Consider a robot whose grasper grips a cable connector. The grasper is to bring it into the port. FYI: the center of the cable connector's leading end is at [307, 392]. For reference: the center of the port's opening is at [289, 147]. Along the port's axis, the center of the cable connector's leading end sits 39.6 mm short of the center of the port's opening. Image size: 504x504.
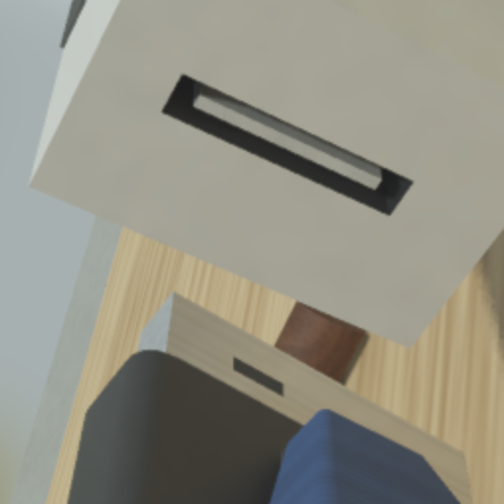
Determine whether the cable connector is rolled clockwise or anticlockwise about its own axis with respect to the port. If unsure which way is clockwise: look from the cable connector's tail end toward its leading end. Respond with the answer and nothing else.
Clockwise
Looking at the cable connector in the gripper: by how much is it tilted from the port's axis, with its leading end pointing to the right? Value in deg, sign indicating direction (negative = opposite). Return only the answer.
2
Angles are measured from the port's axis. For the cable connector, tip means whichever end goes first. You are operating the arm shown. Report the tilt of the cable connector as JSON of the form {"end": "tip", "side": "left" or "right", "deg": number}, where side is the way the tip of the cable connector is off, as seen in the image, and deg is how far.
{"end": "tip", "side": "right", "deg": 2}
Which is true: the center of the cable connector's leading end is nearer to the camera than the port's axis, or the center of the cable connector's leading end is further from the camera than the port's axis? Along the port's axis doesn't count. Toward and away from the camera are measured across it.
Nearer
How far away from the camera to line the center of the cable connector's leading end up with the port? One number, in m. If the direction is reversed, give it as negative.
0.0019
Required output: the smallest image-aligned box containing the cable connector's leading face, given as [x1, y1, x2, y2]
[140, 288, 464, 485]
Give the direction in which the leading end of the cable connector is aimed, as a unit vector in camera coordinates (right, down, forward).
[0.05, -0.58, 0.82]
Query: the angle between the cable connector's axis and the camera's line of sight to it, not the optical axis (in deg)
40°
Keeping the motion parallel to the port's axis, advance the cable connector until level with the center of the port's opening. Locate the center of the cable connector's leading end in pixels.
[289, 130]
